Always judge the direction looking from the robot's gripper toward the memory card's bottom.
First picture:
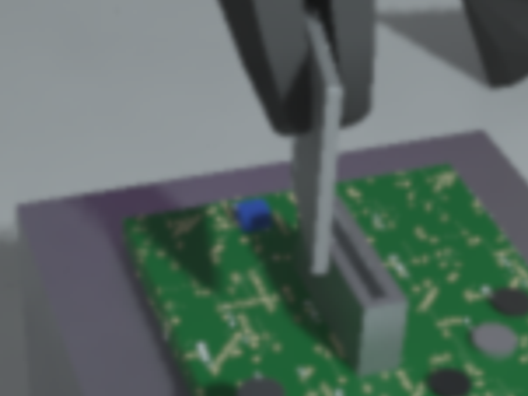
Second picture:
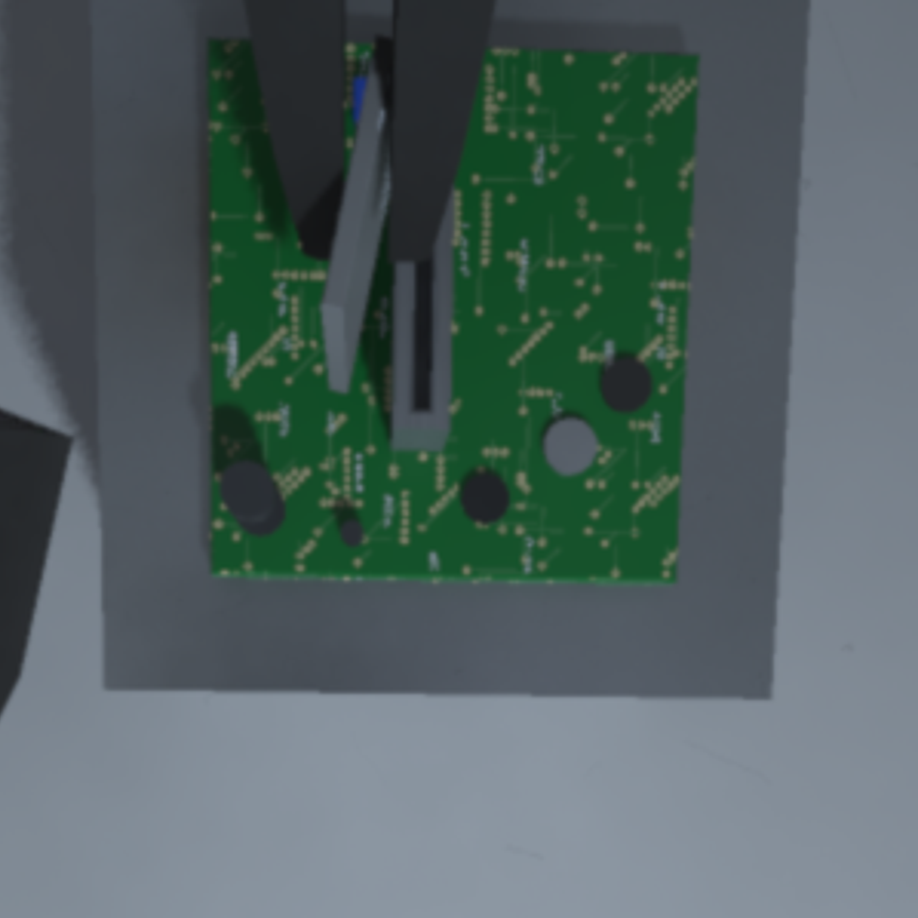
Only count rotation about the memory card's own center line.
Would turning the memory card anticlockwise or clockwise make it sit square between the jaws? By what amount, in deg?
anticlockwise, 12°
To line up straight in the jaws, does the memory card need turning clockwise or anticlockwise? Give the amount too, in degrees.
anticlockwise, 12°
